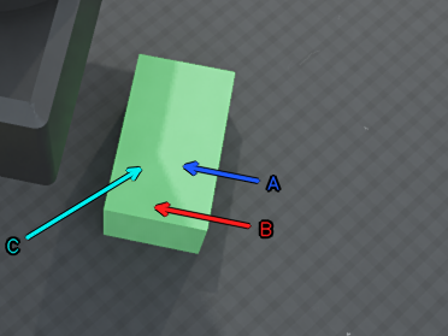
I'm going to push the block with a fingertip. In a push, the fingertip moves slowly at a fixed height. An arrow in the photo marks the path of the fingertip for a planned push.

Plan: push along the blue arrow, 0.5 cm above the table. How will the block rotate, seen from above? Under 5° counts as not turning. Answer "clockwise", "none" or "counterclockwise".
none
